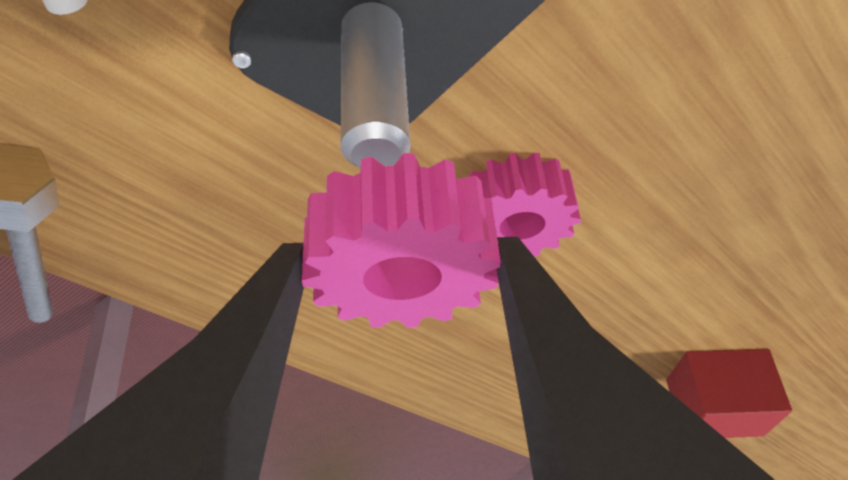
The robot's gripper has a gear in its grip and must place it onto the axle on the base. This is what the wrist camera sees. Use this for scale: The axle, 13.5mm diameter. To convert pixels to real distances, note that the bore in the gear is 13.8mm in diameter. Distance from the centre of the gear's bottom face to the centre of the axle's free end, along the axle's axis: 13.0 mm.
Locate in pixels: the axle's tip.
(375, 155)

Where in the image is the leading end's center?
(399, 216)

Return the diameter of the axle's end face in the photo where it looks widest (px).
49 px

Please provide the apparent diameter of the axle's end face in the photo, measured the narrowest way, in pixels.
33 px

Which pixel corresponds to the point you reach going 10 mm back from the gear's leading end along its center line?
(401, 261)

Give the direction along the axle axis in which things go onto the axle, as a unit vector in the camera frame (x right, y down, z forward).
[-0.06, -0.81, 0.59]

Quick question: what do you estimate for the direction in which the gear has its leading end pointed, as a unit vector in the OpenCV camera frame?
[-0.06, -0.81, 0.59]

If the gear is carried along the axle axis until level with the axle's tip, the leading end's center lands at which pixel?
(396, 164)

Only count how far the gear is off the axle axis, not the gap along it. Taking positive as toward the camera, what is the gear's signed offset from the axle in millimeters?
-3 mm

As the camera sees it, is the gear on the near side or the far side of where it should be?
the far side
